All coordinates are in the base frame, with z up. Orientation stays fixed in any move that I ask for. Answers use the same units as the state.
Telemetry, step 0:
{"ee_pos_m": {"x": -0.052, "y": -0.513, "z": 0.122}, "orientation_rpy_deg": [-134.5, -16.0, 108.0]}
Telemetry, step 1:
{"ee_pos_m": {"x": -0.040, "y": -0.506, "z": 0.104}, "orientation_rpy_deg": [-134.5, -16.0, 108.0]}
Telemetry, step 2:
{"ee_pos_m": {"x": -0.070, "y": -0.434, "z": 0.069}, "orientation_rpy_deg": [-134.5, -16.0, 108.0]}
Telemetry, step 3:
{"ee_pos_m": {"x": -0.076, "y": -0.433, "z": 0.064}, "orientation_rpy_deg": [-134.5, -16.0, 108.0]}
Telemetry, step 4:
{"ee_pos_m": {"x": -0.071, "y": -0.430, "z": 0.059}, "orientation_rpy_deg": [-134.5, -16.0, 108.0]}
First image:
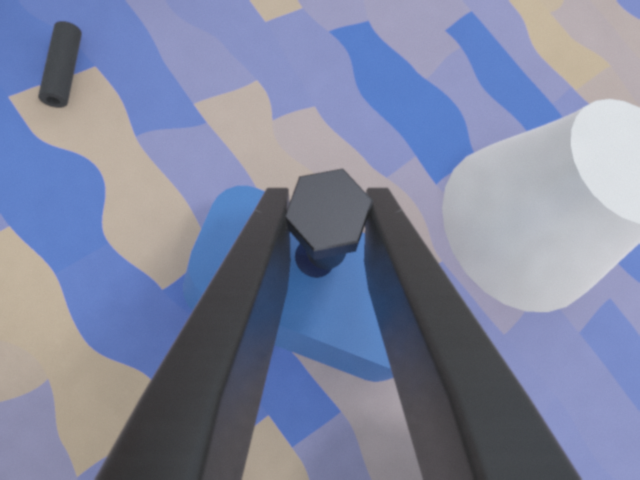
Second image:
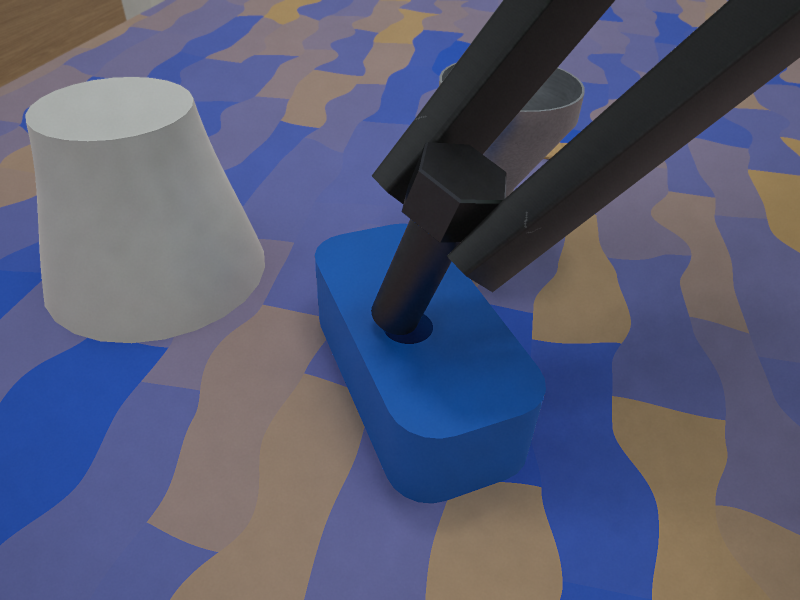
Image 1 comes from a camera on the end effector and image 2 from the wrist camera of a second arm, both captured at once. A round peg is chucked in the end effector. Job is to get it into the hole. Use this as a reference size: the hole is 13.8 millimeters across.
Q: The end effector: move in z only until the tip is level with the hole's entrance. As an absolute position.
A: {"x": -0.071, "y": -0.430, "z": 0.057}
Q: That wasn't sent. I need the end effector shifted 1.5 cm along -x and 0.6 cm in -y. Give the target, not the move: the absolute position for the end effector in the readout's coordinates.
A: {"x": -0.086, "y": -0.436, "z": 0.059}
